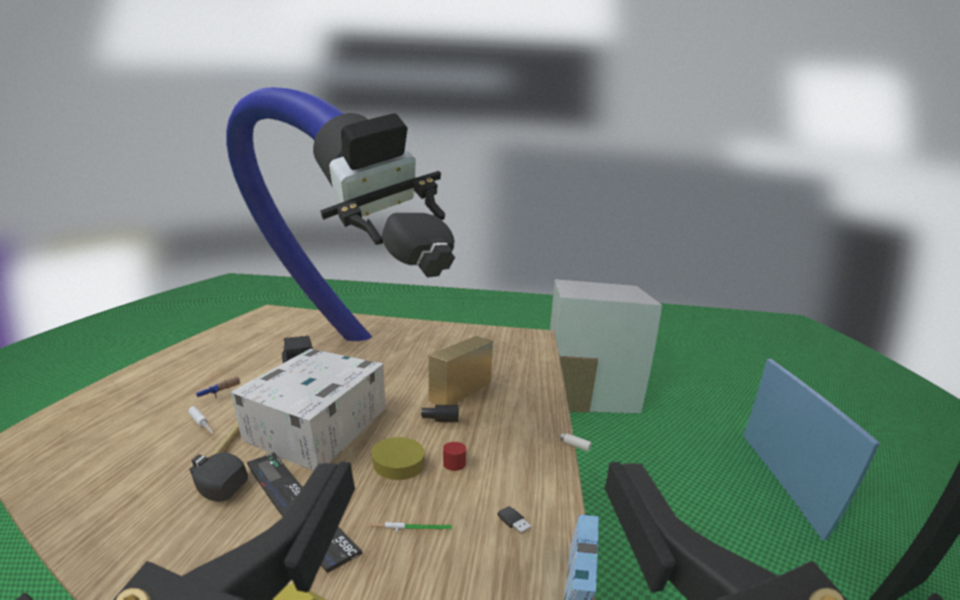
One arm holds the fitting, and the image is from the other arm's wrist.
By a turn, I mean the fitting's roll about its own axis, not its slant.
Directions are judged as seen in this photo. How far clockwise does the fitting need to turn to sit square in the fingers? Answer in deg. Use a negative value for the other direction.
-23.2
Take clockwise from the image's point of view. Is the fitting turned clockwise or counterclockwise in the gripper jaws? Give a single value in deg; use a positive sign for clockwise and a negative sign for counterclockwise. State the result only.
+23.2
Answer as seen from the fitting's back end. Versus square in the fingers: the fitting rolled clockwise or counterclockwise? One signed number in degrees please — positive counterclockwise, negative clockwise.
+23.2
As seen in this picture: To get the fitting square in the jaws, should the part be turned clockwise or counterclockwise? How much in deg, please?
counterclockwise, 23.2 degrees
